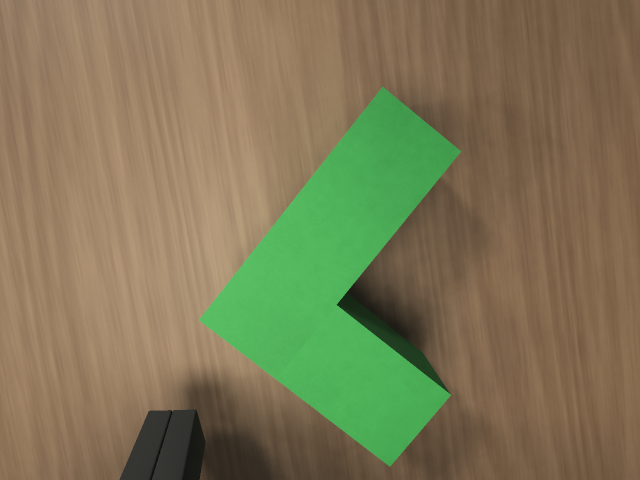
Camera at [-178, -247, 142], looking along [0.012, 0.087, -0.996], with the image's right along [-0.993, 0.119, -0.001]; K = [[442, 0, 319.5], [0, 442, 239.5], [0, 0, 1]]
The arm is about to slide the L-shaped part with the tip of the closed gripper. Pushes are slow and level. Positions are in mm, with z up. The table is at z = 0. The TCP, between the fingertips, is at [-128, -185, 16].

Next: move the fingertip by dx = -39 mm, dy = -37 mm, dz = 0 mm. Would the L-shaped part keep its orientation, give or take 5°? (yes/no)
no
